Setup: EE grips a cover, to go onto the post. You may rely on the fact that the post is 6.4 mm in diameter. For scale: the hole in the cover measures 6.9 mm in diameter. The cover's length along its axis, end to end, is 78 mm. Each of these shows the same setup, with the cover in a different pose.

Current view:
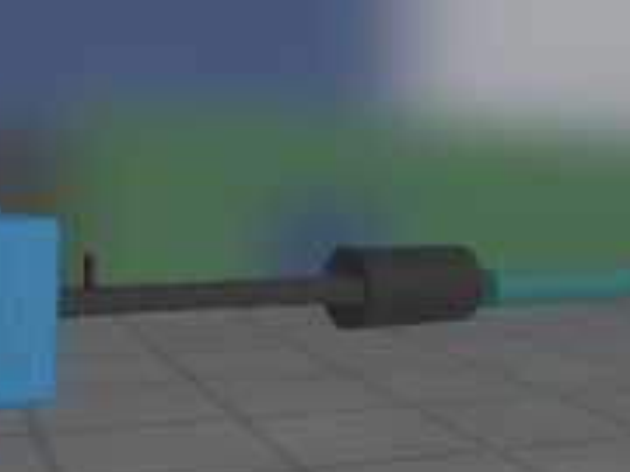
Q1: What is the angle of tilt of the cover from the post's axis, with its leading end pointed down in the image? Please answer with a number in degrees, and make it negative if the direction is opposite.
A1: 0.0

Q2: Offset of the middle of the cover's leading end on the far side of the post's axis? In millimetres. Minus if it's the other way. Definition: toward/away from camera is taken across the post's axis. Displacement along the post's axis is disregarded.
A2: 1

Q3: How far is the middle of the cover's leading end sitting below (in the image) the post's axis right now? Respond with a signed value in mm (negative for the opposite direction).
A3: -1

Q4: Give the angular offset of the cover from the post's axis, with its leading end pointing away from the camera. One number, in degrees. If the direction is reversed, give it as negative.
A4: 0.0

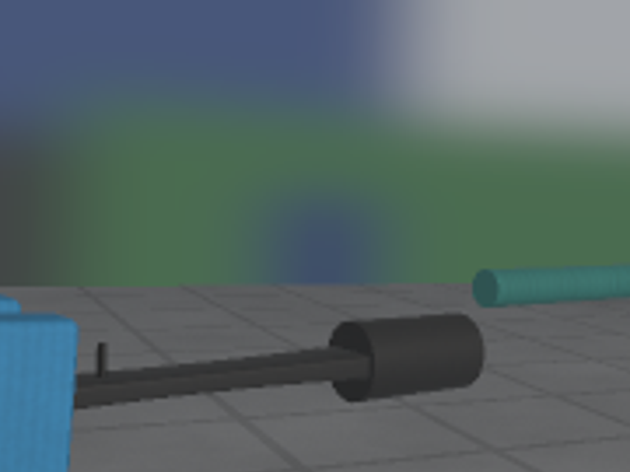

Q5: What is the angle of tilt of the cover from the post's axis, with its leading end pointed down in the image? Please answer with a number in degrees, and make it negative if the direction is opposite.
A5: 0.0

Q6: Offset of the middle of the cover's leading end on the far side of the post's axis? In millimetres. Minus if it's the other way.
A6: 4

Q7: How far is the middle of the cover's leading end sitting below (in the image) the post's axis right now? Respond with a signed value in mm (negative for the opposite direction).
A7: 10

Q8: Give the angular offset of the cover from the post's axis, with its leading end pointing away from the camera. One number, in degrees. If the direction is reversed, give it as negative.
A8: 0.0

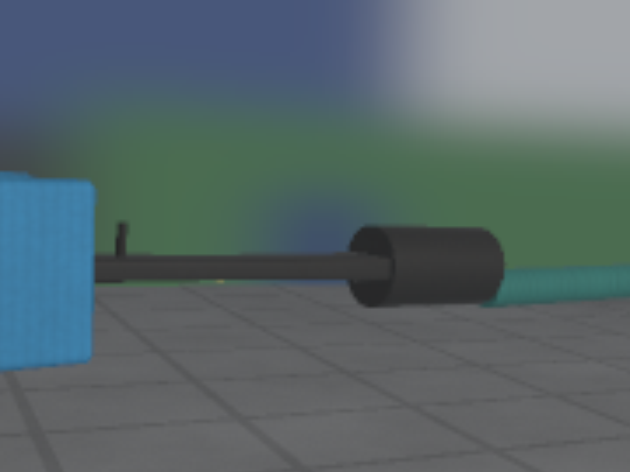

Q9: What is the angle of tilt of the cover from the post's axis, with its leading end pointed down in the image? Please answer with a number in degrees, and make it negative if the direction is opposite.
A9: 1.1

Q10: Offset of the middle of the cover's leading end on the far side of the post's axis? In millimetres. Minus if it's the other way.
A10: -1

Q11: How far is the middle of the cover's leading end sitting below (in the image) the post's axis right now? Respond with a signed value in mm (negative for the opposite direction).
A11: -4

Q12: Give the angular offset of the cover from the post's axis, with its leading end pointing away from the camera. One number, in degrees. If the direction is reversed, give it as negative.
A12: -0.2

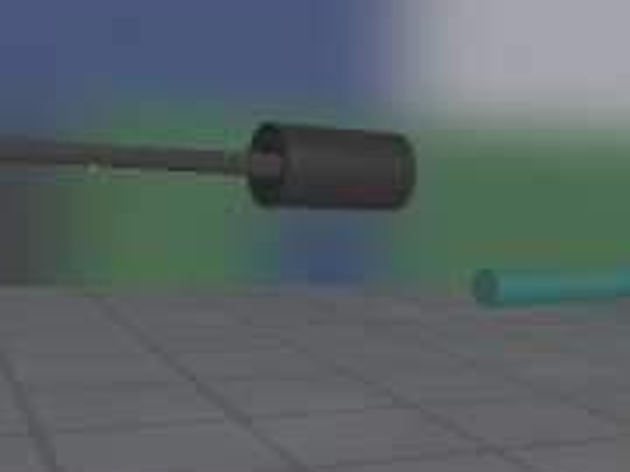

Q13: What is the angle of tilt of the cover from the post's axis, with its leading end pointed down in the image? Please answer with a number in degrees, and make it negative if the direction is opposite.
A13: 0.8

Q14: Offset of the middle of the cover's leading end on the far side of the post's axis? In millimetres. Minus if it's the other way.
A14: 4

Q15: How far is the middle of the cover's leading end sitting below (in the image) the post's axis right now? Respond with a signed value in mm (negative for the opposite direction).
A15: -19

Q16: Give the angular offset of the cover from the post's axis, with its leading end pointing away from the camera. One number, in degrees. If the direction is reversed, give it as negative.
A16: -3.9

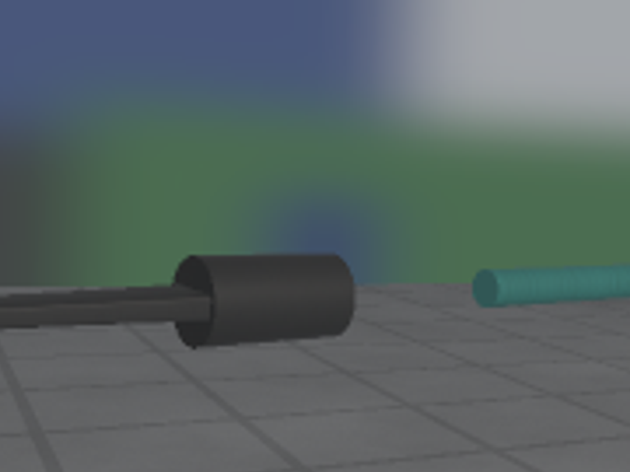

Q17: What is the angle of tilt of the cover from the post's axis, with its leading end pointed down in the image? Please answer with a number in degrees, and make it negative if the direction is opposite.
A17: 0.0

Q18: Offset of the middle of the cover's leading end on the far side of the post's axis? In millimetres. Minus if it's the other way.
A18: 2

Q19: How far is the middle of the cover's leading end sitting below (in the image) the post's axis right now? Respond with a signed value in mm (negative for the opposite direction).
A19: 0

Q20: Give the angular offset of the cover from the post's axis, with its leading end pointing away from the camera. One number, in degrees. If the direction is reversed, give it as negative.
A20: 0.0

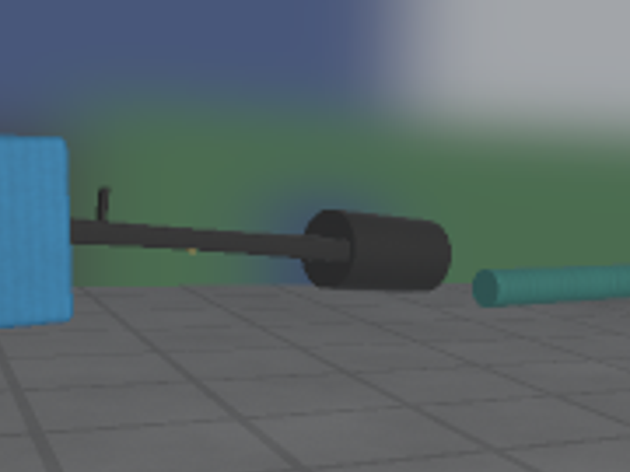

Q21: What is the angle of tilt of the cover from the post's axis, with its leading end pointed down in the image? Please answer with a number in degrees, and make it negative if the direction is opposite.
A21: 3.6

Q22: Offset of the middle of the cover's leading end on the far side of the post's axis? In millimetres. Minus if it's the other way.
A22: 11

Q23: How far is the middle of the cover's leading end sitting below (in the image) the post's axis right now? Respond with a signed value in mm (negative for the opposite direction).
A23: -6

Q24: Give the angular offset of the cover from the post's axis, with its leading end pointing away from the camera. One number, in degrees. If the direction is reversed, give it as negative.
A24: 8.1

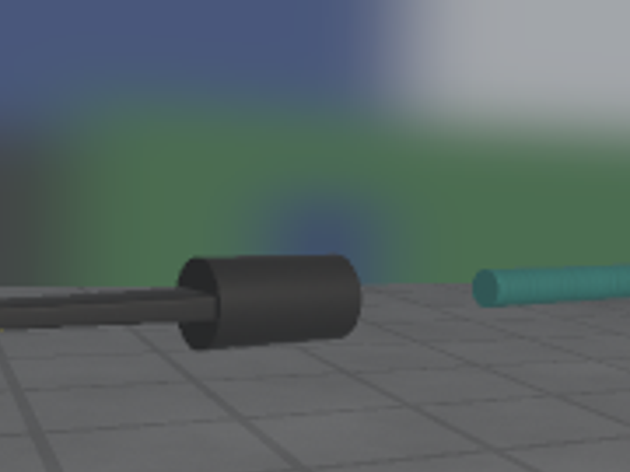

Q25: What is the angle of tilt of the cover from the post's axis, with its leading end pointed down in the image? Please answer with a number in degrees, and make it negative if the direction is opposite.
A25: 0.0

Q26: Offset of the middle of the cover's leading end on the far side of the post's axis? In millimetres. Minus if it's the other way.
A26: 0

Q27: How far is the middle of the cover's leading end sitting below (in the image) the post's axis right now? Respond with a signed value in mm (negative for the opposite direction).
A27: 0

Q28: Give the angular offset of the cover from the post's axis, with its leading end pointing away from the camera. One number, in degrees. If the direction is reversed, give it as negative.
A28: 0.0

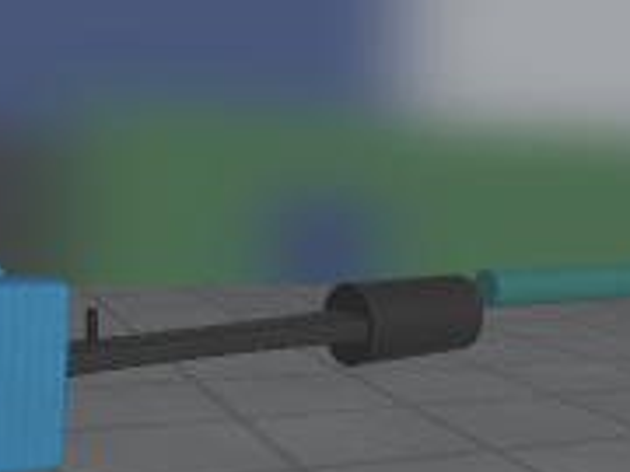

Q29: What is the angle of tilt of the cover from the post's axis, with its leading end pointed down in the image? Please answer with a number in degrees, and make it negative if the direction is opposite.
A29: -2.0

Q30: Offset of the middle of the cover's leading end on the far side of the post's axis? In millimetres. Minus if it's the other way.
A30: 1

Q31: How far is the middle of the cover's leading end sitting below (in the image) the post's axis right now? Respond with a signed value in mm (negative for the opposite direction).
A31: 3

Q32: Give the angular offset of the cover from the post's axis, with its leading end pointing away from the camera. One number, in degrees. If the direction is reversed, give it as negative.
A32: 1.4
